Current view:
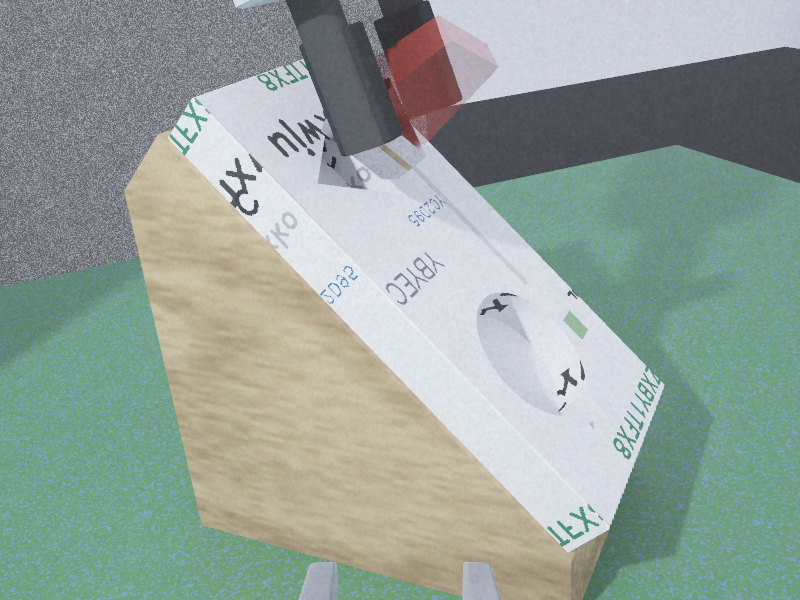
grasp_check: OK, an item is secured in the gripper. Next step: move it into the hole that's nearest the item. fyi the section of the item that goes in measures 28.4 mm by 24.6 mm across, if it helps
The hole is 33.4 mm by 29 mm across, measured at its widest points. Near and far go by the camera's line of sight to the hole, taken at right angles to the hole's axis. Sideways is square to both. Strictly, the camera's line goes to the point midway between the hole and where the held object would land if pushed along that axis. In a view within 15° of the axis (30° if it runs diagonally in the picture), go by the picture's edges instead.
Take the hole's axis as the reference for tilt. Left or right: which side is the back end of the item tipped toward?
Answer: Right
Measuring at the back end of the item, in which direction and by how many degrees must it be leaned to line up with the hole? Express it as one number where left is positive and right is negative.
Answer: +10°
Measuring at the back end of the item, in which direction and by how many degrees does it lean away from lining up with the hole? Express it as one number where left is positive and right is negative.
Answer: -10°
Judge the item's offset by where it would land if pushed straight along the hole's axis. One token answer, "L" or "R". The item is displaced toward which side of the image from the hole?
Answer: L
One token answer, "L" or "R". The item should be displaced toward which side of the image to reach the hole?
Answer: R
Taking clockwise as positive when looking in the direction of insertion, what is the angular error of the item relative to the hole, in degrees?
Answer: 27°
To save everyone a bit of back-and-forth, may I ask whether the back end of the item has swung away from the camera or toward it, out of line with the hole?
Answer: Away
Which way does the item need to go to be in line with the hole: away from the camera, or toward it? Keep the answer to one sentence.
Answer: It needs to go away from the camera.
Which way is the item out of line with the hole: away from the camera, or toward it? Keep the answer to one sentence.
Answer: It is out of line toward the camera.
